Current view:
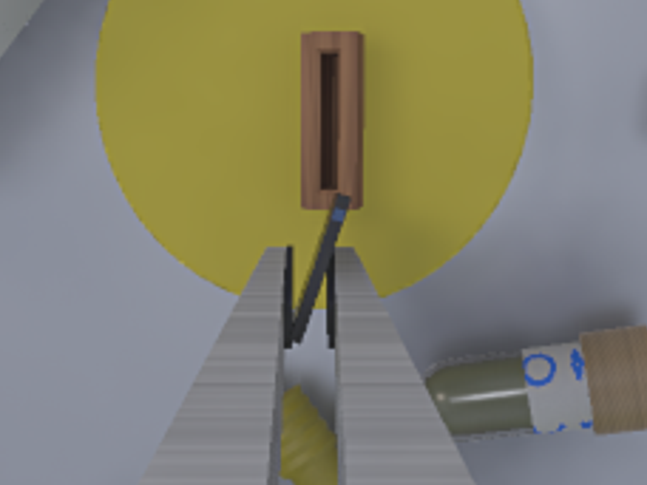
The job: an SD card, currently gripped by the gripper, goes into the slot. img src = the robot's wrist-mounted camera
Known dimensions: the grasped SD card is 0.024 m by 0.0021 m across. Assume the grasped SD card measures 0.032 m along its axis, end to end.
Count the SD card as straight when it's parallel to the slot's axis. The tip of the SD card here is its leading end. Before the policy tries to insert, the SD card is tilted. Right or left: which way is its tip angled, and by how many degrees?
Left, 12 degrees
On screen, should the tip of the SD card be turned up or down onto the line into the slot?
up
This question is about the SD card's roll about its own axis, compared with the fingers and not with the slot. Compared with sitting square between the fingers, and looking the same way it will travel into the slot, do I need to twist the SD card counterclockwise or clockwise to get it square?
counterclockwise
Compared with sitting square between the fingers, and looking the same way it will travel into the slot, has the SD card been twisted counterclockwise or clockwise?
clockwise
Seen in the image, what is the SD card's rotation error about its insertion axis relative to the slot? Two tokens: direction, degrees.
clockwise 18
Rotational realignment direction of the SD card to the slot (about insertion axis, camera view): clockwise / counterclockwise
counterclockwise
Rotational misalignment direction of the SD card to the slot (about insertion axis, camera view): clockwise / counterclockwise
clockwise
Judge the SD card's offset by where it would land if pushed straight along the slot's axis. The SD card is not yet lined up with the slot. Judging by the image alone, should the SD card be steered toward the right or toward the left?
Toward the right
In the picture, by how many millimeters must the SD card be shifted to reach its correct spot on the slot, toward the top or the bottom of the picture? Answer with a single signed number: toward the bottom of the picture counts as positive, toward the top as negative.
-24.5 mm
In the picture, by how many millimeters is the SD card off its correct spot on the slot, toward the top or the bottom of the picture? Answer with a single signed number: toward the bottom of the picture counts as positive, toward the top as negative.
+24.5 mm
